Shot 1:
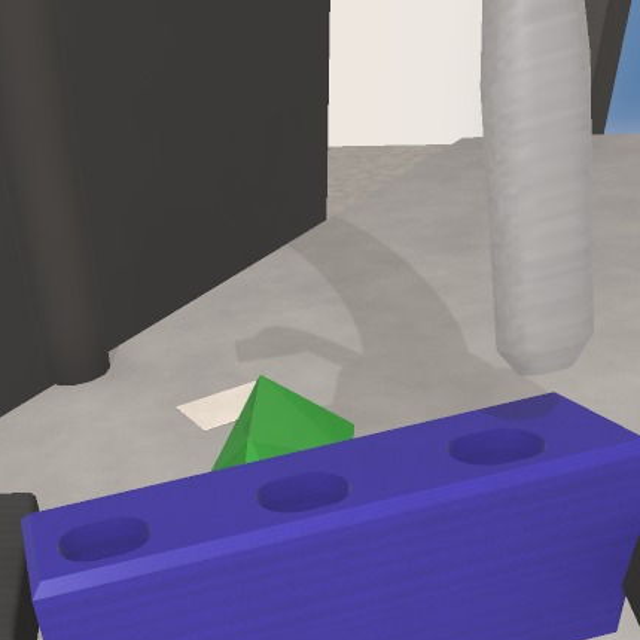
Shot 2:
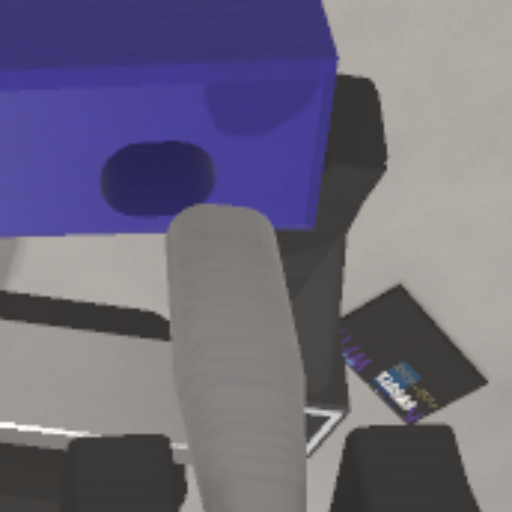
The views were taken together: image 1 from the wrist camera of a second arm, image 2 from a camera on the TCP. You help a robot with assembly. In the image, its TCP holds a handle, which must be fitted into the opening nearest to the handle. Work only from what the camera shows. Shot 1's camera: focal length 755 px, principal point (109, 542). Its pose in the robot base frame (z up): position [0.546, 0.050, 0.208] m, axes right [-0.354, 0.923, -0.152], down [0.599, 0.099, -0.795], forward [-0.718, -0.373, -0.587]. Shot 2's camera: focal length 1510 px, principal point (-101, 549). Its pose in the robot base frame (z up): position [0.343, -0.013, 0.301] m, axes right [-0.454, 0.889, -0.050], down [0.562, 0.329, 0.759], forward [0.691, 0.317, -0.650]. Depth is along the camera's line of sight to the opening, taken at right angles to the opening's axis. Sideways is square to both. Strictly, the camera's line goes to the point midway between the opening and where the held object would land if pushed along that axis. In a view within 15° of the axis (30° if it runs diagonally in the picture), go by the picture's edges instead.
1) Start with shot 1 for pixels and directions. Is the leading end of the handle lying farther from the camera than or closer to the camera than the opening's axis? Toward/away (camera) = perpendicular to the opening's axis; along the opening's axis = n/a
Farther
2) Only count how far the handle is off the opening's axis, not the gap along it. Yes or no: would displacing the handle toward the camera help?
Yes
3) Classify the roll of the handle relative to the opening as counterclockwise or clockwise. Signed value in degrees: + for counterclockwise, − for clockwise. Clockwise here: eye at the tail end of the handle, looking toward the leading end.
-6
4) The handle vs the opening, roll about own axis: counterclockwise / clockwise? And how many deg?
Clockwise, 6°
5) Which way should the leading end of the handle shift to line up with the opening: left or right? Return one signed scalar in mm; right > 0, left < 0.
-5.2
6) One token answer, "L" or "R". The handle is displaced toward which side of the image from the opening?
R
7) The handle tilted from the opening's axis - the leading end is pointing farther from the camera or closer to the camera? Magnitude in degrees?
Closer, 7°
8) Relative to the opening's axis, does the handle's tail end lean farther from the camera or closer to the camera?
Farther
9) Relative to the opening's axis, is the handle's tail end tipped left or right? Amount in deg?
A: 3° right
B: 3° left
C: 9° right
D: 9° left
D
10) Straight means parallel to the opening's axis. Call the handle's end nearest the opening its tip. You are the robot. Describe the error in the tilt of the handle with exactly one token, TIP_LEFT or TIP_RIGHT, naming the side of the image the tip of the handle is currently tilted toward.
TIP_RIGHT
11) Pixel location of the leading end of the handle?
(545, 368)
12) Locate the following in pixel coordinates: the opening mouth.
(495, 446)
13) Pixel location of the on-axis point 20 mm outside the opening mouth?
(510, 318)
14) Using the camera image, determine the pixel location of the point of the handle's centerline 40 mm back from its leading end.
(533, 60)
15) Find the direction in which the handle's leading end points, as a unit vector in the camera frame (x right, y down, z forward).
[0.25, 0.90, 0.36]
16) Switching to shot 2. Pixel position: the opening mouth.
(157, 179)
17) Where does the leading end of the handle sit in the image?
(218, 228)
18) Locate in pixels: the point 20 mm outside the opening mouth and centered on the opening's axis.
(168, 274)
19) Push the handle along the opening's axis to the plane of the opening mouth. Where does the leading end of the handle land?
(210, 177)
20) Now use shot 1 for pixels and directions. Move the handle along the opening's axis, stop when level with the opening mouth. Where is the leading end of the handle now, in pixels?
(534, 436)
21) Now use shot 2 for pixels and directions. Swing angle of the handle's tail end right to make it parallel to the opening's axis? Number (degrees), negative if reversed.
1
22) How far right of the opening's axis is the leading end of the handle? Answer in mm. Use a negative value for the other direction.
6.4
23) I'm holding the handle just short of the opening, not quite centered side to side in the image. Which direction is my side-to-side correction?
Leftward.
